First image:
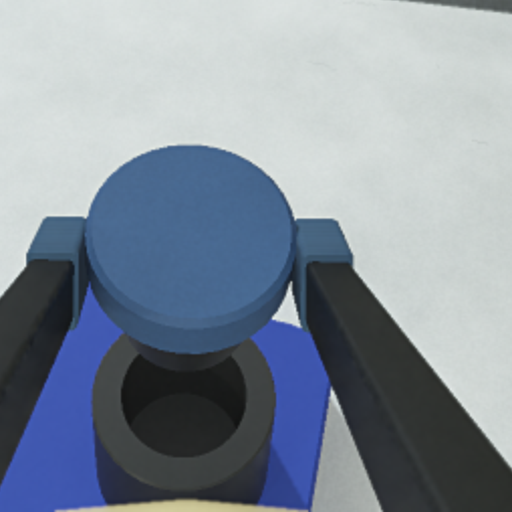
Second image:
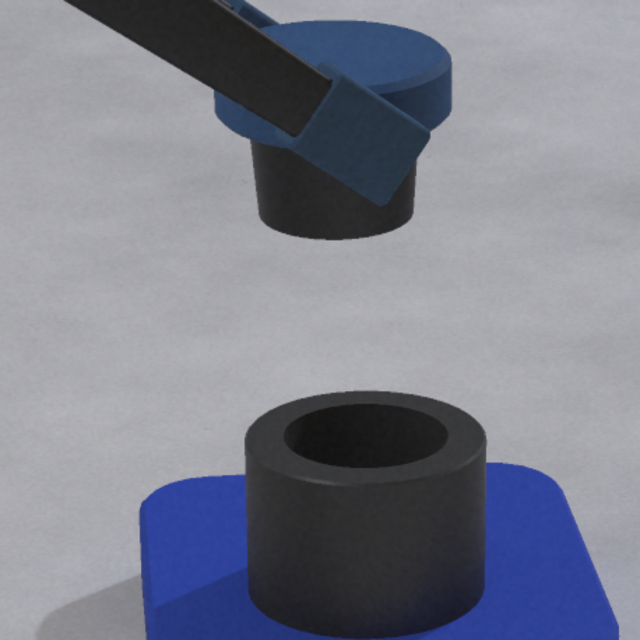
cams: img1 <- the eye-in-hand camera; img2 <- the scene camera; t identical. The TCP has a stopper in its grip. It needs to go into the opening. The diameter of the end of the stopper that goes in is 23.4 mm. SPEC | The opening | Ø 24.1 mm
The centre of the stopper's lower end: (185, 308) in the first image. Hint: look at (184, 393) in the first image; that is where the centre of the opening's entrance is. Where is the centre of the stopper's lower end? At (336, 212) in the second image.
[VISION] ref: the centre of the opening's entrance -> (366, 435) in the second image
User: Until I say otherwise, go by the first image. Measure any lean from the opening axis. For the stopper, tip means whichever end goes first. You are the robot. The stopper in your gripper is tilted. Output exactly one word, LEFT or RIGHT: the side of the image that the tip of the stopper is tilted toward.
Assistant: LEFT
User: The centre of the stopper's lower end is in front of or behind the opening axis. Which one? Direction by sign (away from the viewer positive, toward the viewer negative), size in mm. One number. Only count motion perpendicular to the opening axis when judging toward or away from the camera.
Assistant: -4.2
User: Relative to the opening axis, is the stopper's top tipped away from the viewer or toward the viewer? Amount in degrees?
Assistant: 1° toward
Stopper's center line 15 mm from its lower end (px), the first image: (189, 257)
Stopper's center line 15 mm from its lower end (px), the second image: (333, 111)
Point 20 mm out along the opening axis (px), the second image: (365, 307)
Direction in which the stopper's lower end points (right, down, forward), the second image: [-0.02, 0.91, 0.42]
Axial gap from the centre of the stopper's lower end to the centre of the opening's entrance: 34.9 mm
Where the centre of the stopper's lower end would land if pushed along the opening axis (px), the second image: (338, 438)
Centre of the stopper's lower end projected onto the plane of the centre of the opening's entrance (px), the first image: (182, 415)
